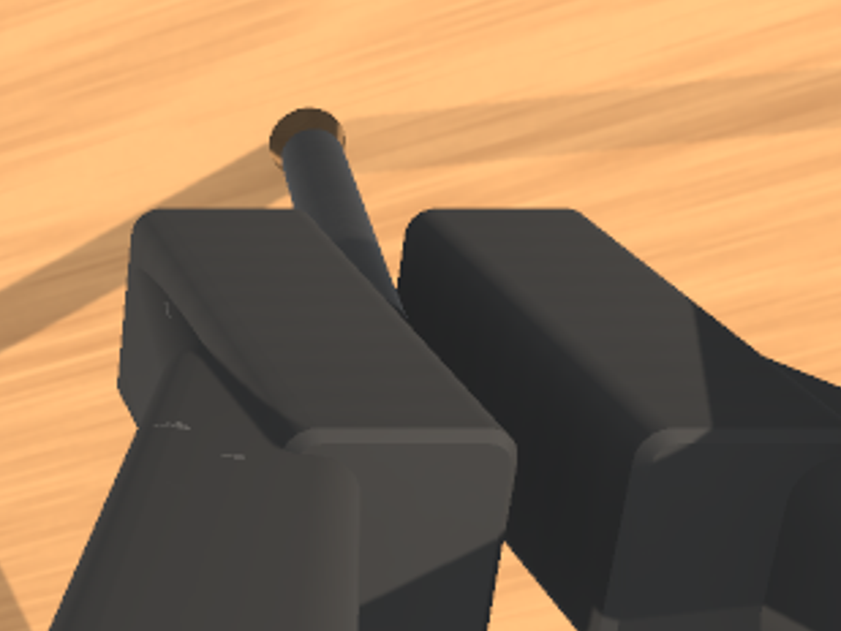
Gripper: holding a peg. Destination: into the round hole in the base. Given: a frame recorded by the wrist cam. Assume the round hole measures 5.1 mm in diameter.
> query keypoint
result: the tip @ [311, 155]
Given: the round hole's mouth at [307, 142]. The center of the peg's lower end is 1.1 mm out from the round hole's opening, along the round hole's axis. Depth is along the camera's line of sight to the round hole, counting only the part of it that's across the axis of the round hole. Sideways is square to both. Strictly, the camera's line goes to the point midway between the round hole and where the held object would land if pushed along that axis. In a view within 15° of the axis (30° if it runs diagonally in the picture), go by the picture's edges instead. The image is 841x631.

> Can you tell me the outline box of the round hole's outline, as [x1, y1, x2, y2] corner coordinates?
[269, 107, 345, 177]

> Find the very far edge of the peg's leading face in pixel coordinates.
[321, 173]

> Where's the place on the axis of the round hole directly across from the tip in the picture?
[309, 147]

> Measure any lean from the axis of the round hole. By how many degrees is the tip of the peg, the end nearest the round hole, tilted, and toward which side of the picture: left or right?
3° to the right

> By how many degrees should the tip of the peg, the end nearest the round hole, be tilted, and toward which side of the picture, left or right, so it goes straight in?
3° to the left

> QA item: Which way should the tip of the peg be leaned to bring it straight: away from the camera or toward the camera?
The tip should be leaned 4° toward the camera.

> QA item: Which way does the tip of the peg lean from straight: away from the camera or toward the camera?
The tip leans 4° away from the camera.

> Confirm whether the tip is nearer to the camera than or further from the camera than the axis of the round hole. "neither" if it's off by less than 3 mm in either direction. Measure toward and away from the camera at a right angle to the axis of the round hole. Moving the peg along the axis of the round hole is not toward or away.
neither

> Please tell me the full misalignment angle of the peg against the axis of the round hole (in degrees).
4 degrees
